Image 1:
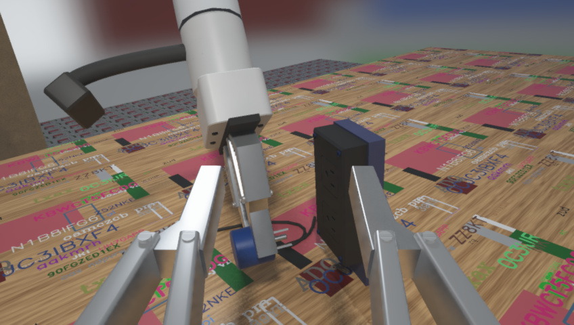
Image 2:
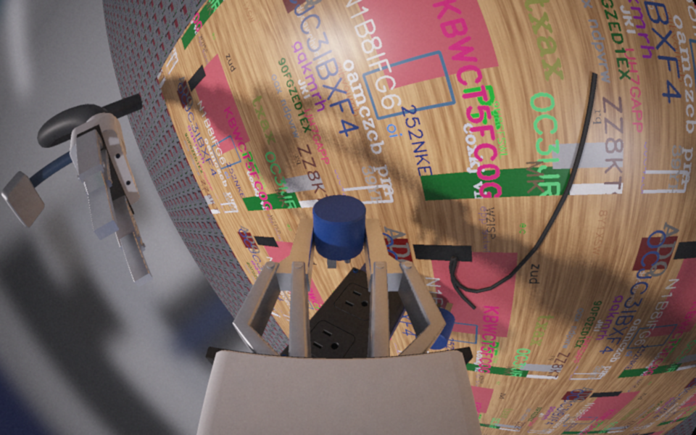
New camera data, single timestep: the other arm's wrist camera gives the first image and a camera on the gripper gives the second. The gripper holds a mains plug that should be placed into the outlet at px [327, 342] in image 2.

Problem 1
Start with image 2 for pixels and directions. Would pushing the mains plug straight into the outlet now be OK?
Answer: Not yet. Turn the mains plug 32° clockwise, as seen from its rear end. Move the mains plug 0.0128 m to the left and 0.0392 m nearer to the camera. Then slide it straight in.
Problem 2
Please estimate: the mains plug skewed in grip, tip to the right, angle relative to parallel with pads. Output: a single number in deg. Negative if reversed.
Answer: 0
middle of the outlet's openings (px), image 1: [329, 176]
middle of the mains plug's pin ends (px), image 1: [288, 236]
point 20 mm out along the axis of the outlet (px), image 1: [308, 181]
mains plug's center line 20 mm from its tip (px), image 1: [265, 242]
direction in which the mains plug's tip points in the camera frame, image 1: [0.94, -0.19, 0.26]
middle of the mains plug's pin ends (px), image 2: [339, 261]
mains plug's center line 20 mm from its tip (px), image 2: [339, 240]
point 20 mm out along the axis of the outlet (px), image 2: [326, 329]
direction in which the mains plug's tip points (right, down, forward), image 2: [0.00, 0.81, 0.58]
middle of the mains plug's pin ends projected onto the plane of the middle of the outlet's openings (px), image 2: [340, 299]
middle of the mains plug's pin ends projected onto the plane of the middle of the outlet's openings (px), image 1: [337, 222]
